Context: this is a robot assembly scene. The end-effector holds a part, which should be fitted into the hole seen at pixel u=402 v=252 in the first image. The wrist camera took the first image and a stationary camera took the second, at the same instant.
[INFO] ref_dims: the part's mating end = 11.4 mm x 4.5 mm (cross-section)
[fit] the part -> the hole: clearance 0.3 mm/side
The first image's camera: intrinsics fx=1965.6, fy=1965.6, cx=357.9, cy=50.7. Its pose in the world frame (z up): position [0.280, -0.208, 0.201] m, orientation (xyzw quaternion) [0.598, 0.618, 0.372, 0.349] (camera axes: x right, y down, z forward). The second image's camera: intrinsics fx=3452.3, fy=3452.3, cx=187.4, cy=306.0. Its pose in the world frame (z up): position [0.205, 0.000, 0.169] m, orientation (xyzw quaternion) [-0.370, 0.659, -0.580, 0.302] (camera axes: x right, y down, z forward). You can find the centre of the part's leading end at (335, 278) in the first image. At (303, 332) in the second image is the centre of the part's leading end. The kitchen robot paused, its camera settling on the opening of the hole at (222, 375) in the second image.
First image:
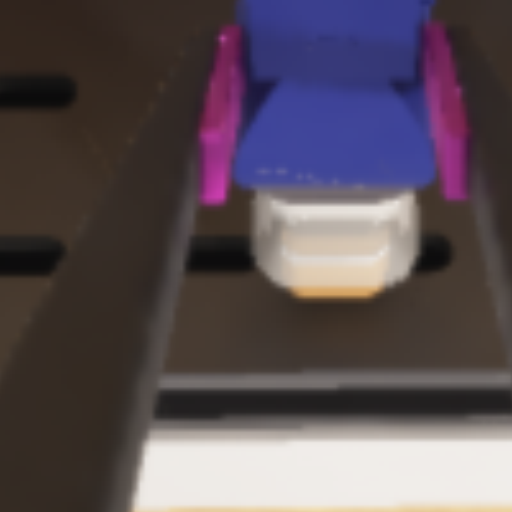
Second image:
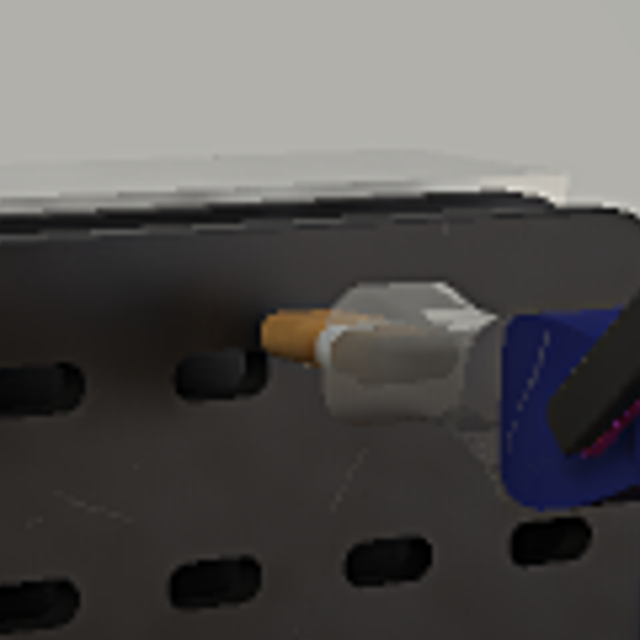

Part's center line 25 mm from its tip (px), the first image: (334, 187)
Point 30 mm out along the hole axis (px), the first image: (410, 140)
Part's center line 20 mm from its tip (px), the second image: (426, 361)
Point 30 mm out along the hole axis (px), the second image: (405, 423)
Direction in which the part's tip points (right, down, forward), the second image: [-0.57, -0.14, 0.81]
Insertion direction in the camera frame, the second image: [-0.57, -0.14, 0.81]
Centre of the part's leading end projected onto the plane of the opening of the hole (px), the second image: (286, 327)
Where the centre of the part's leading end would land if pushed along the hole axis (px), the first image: (335, 288)

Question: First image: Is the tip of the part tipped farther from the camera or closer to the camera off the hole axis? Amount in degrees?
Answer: 0°

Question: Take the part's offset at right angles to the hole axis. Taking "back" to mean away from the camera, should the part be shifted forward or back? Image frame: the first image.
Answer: back

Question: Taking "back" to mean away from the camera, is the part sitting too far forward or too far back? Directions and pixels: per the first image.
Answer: too far forward
